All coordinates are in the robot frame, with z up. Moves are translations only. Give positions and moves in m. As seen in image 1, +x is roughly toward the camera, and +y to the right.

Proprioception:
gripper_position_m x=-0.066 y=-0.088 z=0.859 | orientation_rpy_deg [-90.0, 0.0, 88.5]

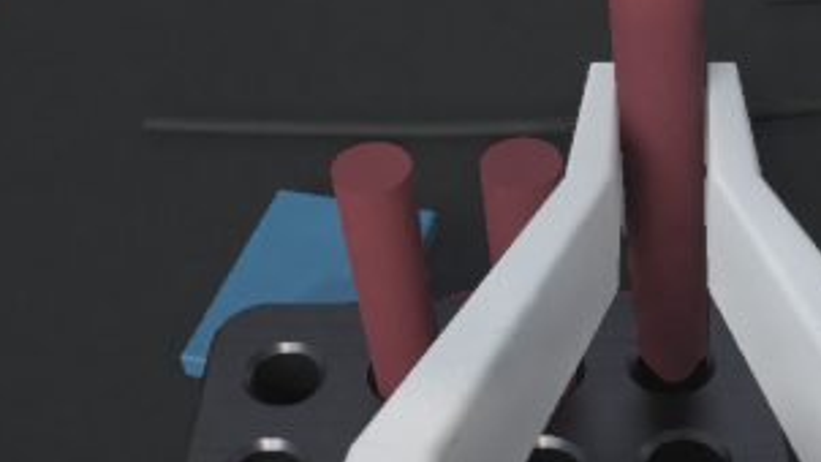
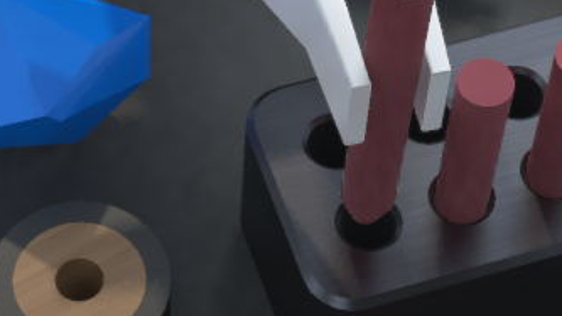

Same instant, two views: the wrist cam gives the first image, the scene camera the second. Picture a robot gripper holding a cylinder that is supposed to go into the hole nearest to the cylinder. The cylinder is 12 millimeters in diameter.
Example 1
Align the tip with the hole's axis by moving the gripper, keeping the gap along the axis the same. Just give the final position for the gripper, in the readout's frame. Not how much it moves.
x=-0.068 y=-0.088 z=0.859
